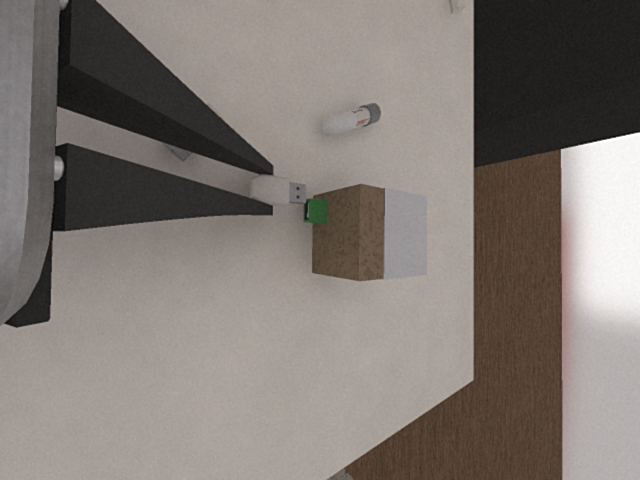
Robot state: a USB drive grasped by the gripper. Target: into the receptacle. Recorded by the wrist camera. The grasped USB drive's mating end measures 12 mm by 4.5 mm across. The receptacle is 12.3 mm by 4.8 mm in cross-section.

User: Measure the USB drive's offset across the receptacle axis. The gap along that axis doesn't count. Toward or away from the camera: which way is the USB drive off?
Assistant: Toward the camera
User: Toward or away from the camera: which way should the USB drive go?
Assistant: Away from the camera
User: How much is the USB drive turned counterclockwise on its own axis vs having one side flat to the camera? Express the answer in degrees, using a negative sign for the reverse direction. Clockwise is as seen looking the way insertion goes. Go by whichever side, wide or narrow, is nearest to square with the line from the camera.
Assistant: 14
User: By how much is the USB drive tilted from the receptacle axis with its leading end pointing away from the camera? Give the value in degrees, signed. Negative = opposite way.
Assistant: -6
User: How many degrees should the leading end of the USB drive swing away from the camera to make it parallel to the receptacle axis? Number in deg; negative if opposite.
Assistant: 6
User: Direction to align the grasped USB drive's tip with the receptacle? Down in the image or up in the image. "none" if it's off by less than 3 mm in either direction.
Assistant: Down
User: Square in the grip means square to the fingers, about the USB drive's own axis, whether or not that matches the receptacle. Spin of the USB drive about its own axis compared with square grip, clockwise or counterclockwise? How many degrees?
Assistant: Counterclockwise, 2 degrees
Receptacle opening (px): [306, 210]
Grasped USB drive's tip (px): [304, 194]
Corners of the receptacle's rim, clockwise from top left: [304, 201], [308, 200], [308, 219], [304, 219]
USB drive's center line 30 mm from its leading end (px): [258, 189]
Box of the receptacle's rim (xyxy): [304, 200, 308, 219]
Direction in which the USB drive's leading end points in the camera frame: [0.86, 0.02, 0.50]
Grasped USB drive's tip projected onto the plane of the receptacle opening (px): [311, 195]
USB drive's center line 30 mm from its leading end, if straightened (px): [260, 187]
